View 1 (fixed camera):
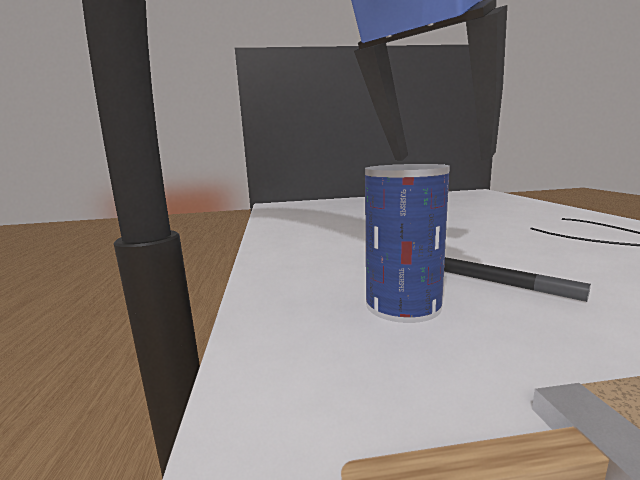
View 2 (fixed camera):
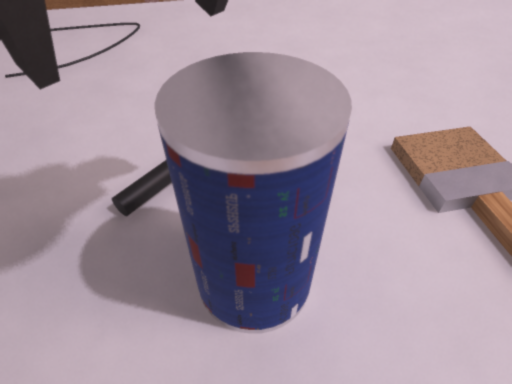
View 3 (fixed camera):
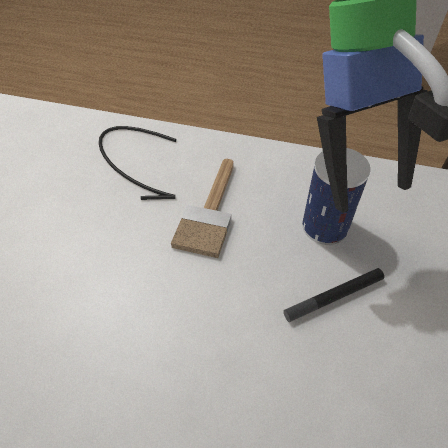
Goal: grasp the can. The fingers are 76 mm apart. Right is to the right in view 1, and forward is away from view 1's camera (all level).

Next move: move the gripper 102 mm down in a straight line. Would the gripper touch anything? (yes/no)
yes
